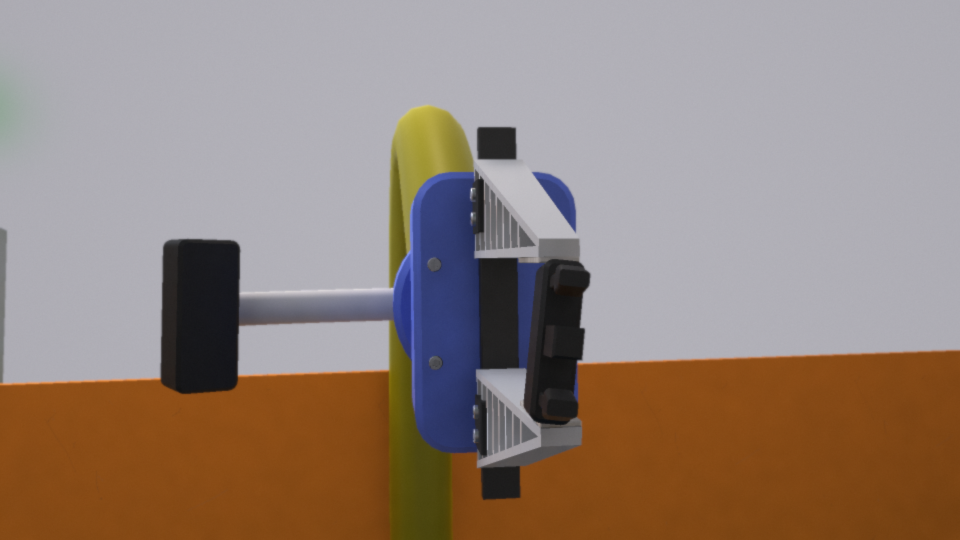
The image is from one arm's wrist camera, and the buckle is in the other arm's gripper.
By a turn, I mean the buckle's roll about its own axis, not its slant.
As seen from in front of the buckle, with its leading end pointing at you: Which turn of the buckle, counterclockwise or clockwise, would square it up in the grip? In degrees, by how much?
counterclockwise, 7°
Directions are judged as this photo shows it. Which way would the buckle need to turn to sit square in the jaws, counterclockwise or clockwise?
counterclockwise
